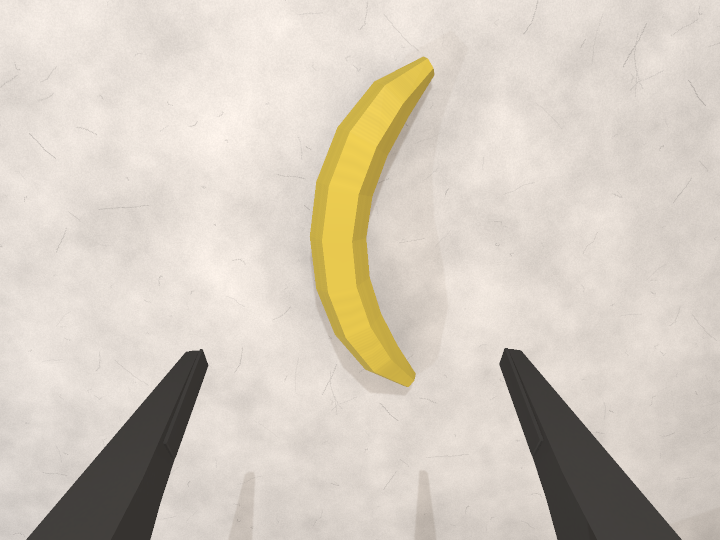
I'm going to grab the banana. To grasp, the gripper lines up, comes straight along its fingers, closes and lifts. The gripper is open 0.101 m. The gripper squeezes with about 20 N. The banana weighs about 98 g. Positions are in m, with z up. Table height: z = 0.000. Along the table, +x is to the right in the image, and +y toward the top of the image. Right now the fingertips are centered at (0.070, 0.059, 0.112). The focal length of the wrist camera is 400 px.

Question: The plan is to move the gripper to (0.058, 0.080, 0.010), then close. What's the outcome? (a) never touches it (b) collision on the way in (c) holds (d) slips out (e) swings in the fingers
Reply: c

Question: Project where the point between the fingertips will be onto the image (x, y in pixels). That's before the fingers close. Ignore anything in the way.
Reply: (333, 246)
